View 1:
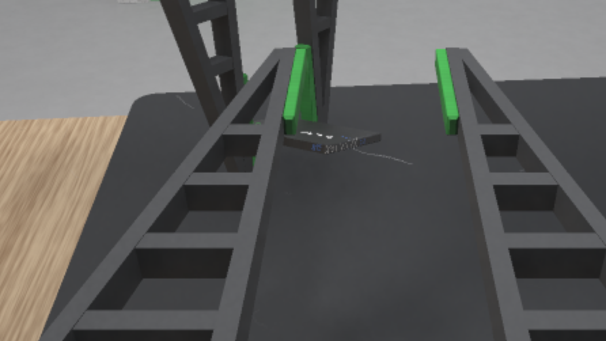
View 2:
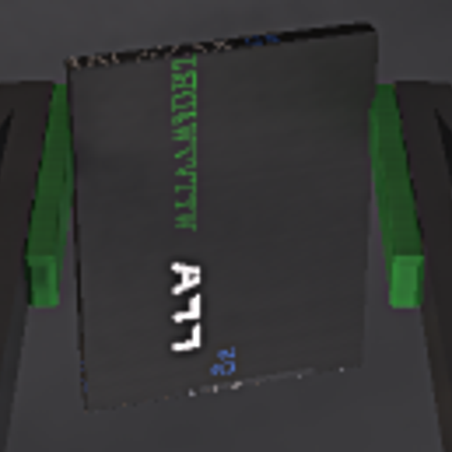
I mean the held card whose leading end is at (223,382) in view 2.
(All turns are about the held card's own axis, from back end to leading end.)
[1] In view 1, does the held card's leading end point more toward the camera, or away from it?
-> toward
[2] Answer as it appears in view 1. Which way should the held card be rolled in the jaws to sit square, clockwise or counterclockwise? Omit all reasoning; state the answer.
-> counterclockwise
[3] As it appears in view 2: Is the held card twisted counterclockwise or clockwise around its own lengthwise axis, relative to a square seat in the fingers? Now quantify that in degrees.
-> 15 degrees counterclockwise
